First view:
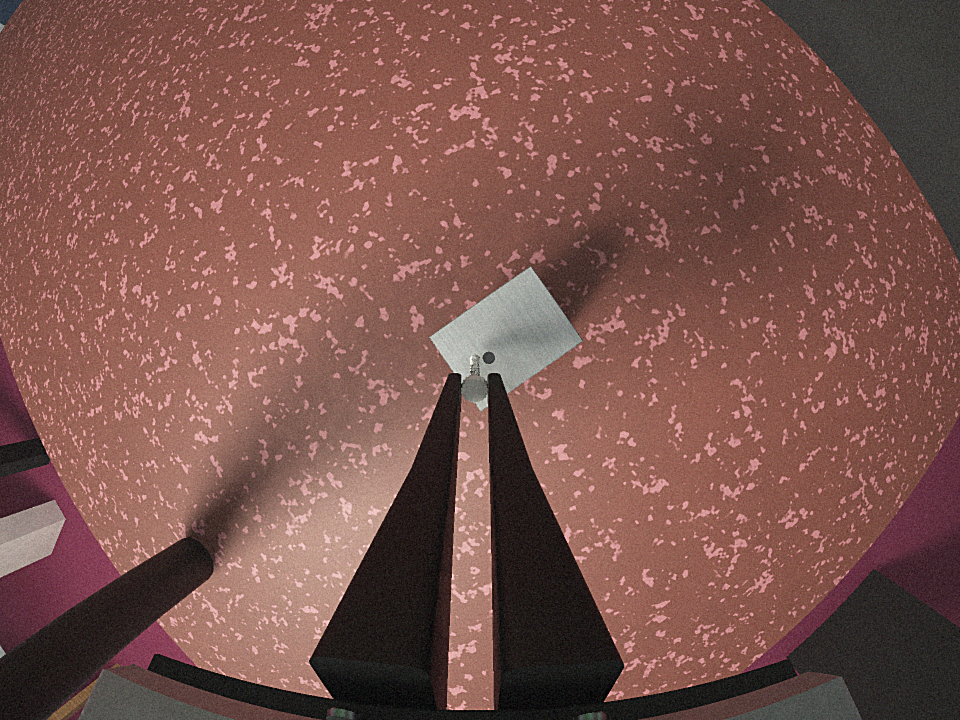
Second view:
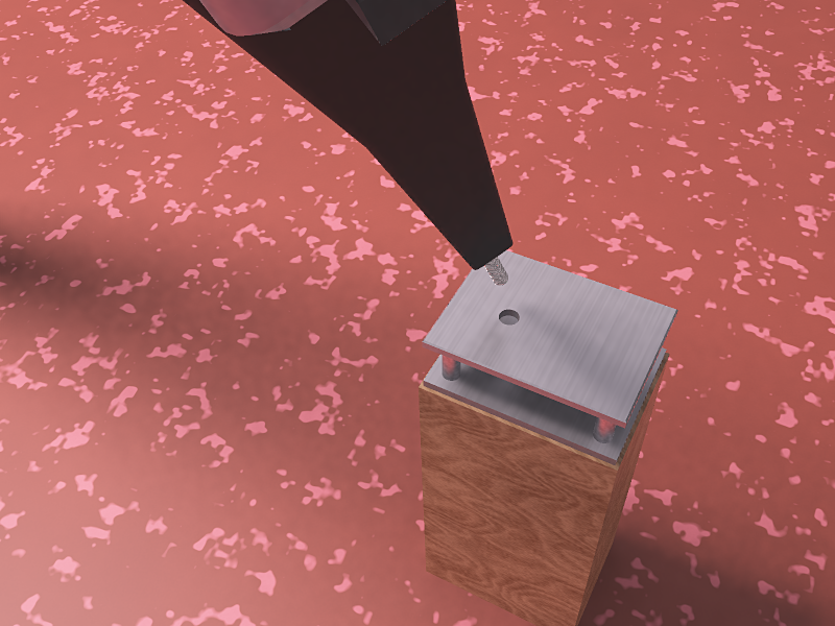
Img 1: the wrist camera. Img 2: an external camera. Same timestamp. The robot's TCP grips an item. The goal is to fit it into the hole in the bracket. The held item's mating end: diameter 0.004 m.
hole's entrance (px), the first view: (488, 357)
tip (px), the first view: (475, 358)
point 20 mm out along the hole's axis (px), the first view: (485, 359)
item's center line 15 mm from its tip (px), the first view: (474, 375)
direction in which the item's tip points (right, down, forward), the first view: [0.00, -0.43, 0.90]
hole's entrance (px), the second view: (509, 317)
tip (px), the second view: (501, 278)
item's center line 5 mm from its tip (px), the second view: (495, 269)
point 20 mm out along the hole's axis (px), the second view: (513, 261)
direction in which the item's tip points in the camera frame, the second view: [0.34, 0.42, 0.84]
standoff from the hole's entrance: 9.6 mm
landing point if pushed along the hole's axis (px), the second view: (499, 304)
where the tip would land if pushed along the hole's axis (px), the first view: (477, 357)

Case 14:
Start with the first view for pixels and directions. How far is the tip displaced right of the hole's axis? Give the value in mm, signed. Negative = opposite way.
-4.9

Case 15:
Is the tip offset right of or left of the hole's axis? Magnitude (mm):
4.9 mm left

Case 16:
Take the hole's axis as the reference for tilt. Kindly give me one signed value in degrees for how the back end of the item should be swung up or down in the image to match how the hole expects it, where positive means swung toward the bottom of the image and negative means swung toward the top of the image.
-23°

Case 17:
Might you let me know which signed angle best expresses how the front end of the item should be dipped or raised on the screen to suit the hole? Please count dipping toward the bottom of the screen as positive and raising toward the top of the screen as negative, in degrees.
+23°

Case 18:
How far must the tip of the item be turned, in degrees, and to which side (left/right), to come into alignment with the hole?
4 degrees, right

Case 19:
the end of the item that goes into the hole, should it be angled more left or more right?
right

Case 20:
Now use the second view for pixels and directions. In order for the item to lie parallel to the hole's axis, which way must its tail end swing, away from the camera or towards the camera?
away

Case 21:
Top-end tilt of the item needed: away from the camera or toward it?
The top end needs tilting 17° away from the camera.

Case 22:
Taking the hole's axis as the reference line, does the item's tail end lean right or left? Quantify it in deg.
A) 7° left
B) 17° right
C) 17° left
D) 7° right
C

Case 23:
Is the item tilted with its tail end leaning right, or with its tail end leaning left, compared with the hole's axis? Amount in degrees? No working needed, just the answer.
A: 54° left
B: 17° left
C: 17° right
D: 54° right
B
